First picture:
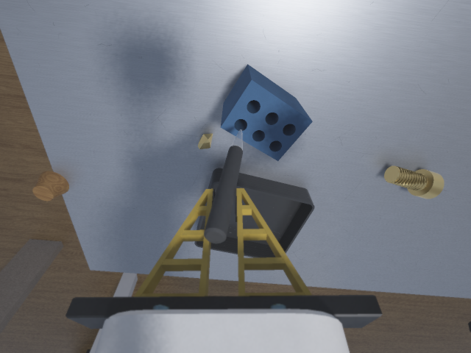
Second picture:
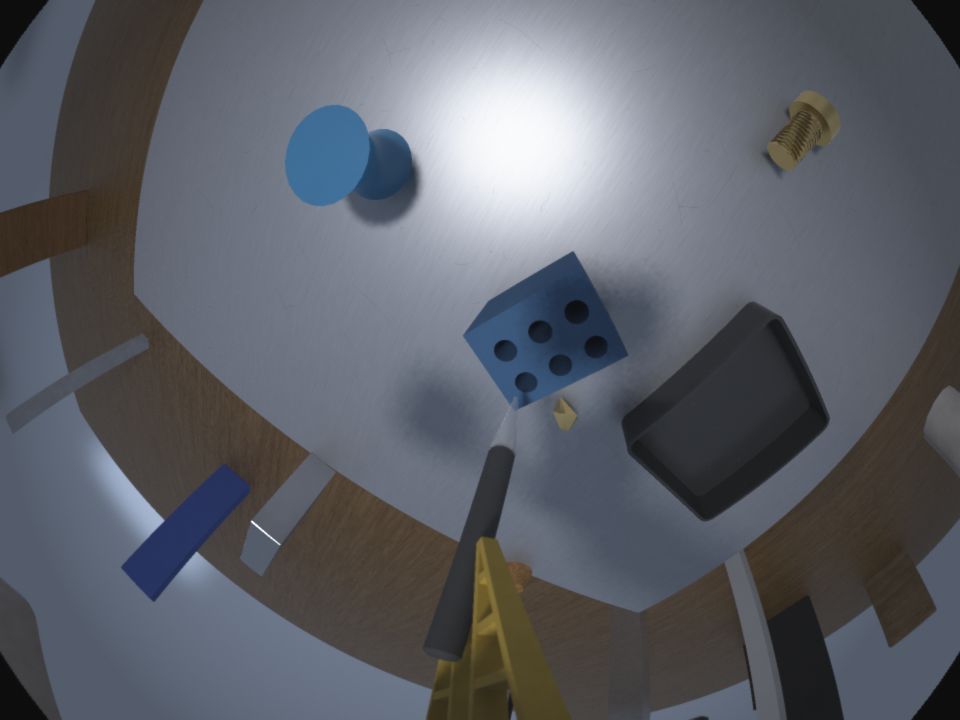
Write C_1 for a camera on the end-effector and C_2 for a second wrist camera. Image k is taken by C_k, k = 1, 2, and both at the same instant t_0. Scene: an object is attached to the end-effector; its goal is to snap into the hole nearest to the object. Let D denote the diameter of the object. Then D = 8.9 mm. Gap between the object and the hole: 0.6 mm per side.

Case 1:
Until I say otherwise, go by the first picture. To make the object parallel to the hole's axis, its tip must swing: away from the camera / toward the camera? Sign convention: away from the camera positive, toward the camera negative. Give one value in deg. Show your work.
Tip at (240, 130)
50 mm back along its center line: (231, 169)
If it were straight, that would be at (243, 168)
The difference has a component of 0.7 px away from the camera
At about 1.54 px/mm, that's 0.7 / 1.54 = 0.5 mm
Its back end leans asin(0.5 / 50) = 1° that way, so its tip points toward the camera
Answer: +1

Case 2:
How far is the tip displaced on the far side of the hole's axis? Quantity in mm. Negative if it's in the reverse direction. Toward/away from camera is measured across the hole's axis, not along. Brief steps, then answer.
The first picture: tip at (240, 130), hole at (240, 125)
The second picture: tip at (516, 398), hole at (526, 382)
Let g be the gap along the axis, d the offset away from the first picture's camera, and s the offset to the right in the first picture
s ≈ -0.1 mm
In the first picture it looks 3.7 mm out along the axis: 0.39 g + 0.92 d = 3.7
In the second picture it looks -2.6 mm across the axis (right is positive): 0.97 d + 0.22 s = -2.6
Solving: g = 15.8 mm, d = -2.7 mm
Answer: -2.7

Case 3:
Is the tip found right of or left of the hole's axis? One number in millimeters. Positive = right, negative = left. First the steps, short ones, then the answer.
Tip at (240, 130), hole at (240, 125)
Gap along the axis ≈ 15.9 mm
Pushed straight in, it lands at (240, 121)
Its miss has a component of 0.2 px left
Scale that way ≈ 1.3 px/mm
Offset = 0.2 / 1.3 = 0.2 mm
Answer: -0.2

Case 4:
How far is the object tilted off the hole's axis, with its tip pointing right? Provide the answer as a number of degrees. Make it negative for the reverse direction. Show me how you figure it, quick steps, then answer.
Tip at (240, 130)
50 mm back along its center line: (231, 169)
If it were straight, that would be at (243, 168)
The difference has a component of 11.9 px left
At about 1.84 px/mm, that's 11.9 / 1.84 = 6.5 mm
Its back end leans asin(6.5 / 50) = 7° that way, so its tip points right
Answer: +7

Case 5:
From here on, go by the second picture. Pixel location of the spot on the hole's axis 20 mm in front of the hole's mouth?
(521, 406)

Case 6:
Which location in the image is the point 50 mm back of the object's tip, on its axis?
(488, 500)

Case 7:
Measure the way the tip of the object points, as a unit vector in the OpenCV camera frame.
[0.24, -0.51, 0.83]

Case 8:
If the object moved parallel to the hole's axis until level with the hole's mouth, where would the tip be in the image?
(520, 380)

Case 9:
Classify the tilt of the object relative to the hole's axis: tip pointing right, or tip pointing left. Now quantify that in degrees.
right, 1°

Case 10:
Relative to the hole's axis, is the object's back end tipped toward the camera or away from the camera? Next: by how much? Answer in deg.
away, 7°

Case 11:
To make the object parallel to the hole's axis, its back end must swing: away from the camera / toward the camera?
toward
